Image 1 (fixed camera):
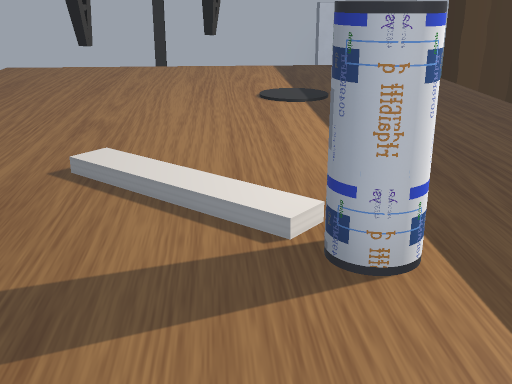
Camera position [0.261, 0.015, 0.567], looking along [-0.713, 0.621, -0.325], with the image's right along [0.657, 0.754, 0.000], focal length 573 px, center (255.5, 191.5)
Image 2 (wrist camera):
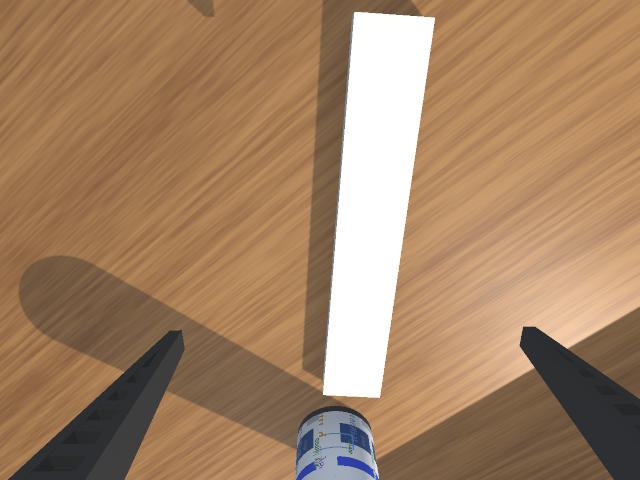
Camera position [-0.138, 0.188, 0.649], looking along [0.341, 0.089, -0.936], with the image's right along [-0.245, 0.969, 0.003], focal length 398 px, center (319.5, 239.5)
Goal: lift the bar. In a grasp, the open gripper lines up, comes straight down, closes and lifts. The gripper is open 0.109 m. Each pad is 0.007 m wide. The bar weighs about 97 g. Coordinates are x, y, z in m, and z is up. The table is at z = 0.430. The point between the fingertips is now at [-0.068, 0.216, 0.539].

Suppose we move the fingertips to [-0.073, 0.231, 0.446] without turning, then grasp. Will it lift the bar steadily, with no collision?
No
